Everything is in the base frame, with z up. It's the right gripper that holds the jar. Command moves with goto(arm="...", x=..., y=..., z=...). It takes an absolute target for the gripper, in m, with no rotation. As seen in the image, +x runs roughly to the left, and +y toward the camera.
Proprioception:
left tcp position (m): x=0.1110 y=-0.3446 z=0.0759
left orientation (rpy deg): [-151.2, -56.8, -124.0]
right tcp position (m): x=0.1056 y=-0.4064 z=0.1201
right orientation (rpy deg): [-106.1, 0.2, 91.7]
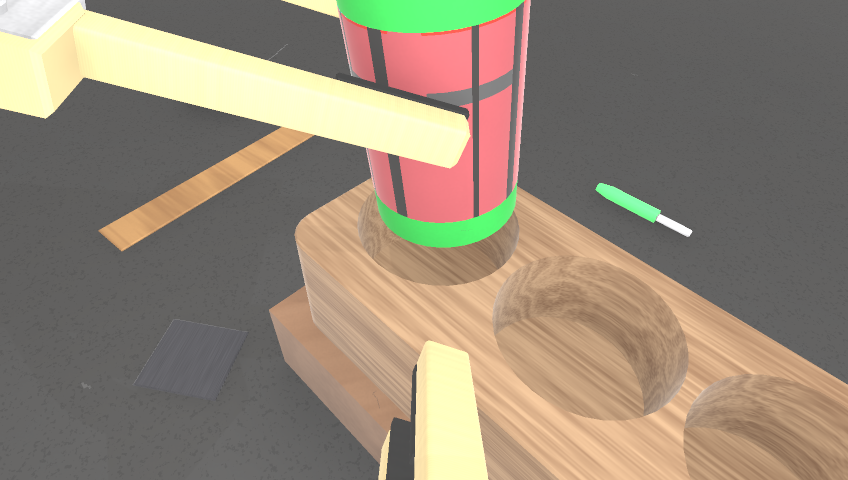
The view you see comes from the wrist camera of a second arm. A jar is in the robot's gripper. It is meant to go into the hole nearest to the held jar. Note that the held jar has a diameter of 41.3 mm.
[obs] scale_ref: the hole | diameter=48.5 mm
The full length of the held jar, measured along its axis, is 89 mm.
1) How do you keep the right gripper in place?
goto(arm="right", x=0.1056, y=-0.4064, z=0.1201)
